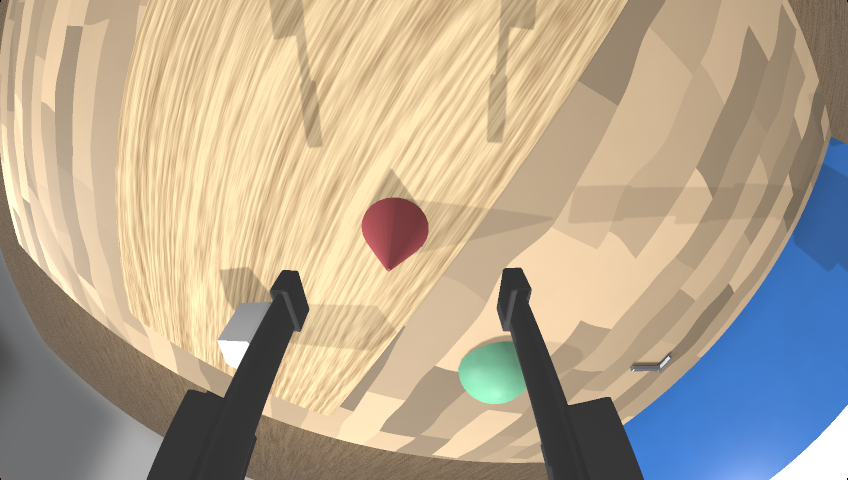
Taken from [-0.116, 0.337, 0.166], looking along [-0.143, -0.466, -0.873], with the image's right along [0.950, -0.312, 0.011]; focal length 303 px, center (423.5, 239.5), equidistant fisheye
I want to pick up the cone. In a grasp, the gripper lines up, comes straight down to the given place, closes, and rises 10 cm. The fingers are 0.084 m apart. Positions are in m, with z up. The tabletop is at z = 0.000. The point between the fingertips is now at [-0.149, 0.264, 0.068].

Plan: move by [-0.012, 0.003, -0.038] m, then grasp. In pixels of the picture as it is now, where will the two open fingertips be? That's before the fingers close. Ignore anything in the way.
[305, 248] and [461, 246]

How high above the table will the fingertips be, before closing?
0.030 m

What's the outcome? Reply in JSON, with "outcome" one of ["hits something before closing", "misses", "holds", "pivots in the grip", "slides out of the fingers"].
{"outcome": "holds"}
